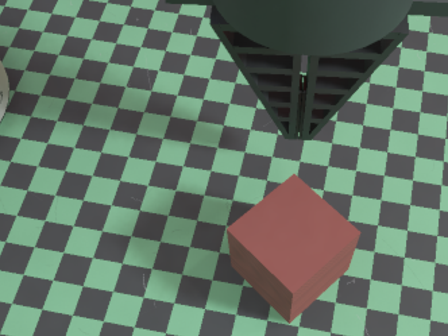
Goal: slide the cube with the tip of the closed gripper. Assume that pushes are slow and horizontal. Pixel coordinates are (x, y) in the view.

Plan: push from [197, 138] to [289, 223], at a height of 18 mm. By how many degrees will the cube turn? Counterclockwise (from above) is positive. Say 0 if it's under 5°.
-33
